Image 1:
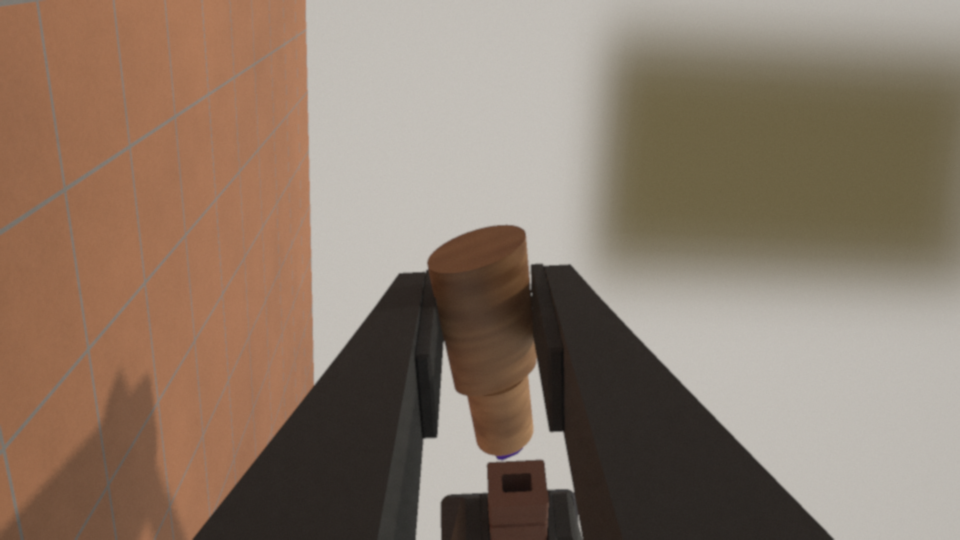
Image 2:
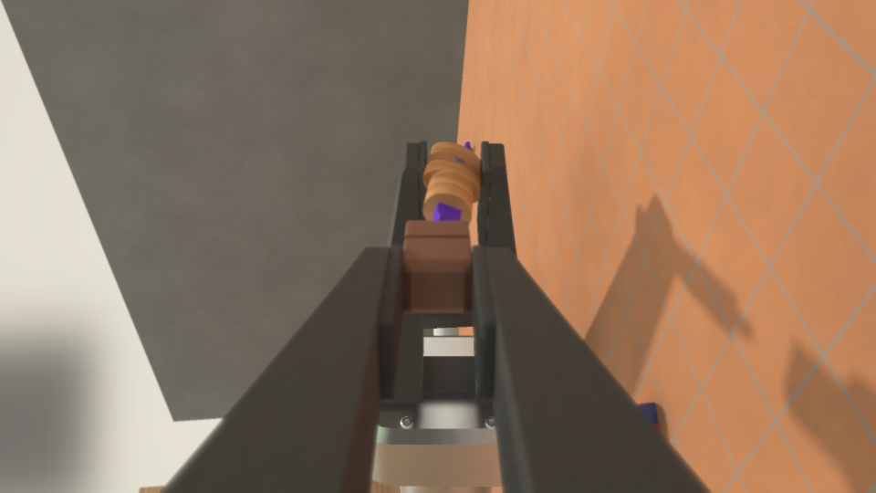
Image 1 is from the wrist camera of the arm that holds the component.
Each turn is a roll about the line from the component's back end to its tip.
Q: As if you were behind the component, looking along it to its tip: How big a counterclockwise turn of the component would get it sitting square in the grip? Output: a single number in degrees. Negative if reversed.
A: -21

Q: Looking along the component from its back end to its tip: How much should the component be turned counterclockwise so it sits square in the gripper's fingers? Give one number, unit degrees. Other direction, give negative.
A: -21
